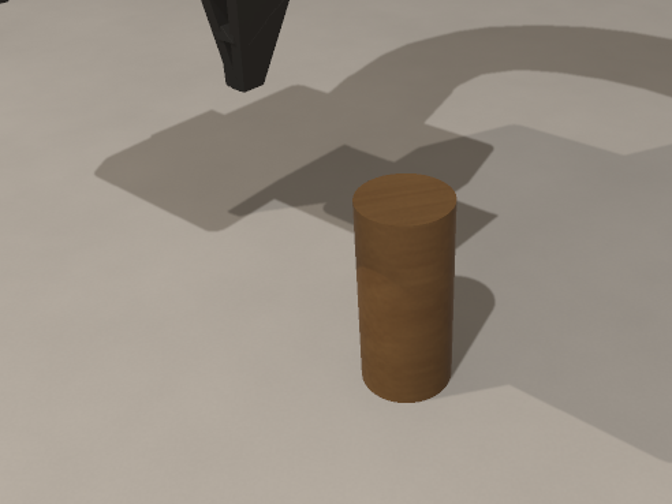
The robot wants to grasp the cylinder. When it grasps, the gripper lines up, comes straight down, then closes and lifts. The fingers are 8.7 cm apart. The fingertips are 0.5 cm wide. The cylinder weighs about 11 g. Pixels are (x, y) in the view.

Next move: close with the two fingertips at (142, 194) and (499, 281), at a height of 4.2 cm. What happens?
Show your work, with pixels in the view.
Way in: clear.
The fingers overlap it by 0.7 cm from their tips.
They only catch its edge, so the first finger pushes it aside.
Answer: A finger catches its edge, and pushes it aside.
